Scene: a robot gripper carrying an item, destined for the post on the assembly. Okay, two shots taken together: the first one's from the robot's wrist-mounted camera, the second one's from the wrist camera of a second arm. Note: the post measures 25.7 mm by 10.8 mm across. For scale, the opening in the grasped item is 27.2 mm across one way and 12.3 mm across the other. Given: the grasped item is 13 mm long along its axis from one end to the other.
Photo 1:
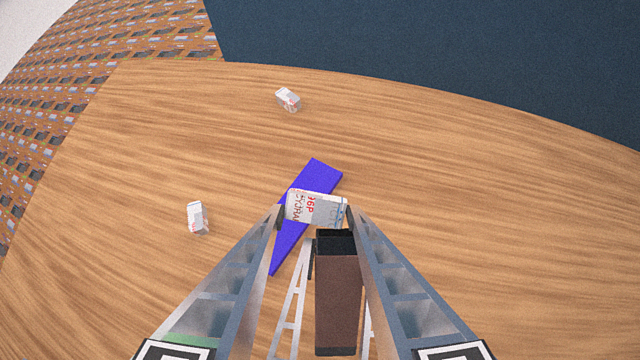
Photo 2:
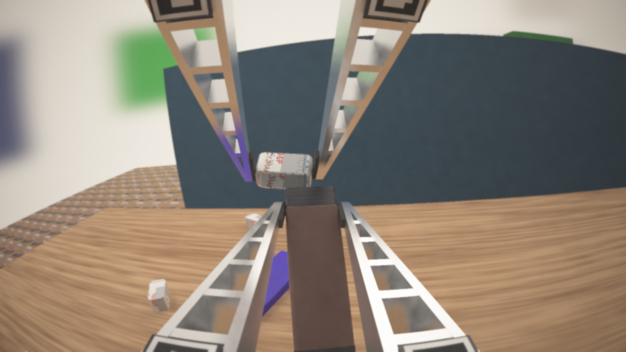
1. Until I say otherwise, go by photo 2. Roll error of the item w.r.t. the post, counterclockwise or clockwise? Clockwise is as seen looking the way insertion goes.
clockwise
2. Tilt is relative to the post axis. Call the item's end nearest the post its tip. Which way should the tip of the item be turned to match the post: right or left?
Right
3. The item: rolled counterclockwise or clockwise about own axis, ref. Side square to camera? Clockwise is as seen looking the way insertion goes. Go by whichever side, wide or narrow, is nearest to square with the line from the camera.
clockwise
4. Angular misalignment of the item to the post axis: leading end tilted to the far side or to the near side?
near side
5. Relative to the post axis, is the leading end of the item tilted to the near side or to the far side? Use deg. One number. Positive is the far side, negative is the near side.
-9.1
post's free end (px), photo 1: x=340, y=232
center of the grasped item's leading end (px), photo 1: x=313, y=220
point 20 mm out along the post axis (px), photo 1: x=341, y=196
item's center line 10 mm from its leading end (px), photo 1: x=316, y=201
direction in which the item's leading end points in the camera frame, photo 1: [-0.18, 0.97, 0.14]
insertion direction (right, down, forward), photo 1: [-0.01, 0.96, 0.28]
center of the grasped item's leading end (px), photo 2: x=282, y=181
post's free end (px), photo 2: x=309, y=191
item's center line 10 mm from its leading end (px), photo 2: x=285, y=167
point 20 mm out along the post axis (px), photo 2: x=306, y=159
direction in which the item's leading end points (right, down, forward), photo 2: [-0.08, 0.78, -0.62]
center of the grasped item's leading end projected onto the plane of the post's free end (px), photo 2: x=283, y=192
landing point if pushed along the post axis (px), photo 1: x=313, y=232
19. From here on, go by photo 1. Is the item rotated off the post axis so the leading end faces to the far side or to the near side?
near side
